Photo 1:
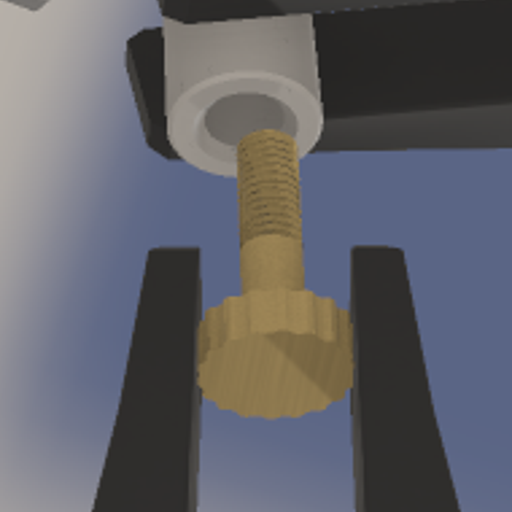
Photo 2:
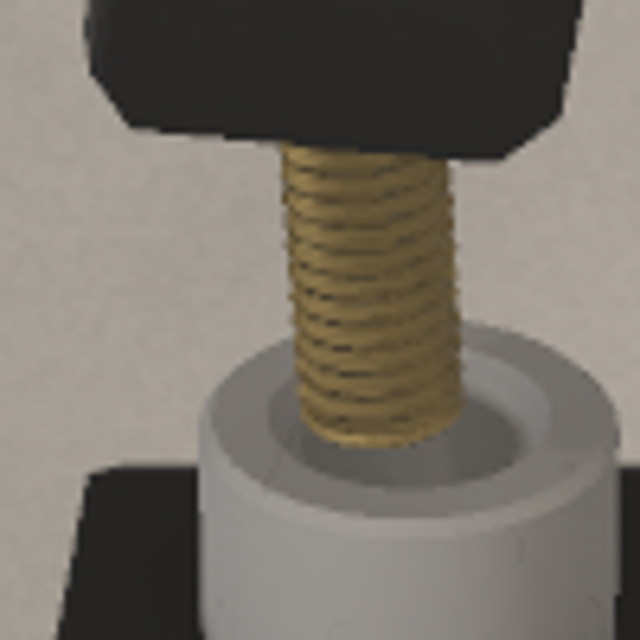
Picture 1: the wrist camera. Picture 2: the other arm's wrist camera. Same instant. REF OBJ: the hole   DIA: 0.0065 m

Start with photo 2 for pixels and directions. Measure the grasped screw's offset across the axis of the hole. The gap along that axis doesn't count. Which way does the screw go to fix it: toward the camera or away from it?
Away from the camera, 1.8 mm.

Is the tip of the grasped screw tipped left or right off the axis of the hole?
Right

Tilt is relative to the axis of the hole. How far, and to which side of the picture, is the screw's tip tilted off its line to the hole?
3° to the right

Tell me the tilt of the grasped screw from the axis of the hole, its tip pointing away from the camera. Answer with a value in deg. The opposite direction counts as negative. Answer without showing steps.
-1

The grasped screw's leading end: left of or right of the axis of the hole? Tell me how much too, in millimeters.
0.8 mm left
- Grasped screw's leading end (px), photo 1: (266, 147)
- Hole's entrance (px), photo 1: (245, 129)
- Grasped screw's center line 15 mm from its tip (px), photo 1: (273, 303)
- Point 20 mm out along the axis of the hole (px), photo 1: (259, 331)
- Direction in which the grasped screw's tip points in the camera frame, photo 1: [-0.04, -0.73, 0.68]
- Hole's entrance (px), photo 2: (408, 414)
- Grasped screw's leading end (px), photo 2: (382, 410)
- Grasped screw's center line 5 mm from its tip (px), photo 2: (371, 259)
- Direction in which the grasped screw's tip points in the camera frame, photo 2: [0.06, 0.92, 0.39]
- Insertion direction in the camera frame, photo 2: [0.00, 0.91, 0.41]
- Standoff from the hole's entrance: 1.2 mm
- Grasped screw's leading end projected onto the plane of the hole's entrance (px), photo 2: (382, 445)
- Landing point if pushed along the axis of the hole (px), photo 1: (266, 136)
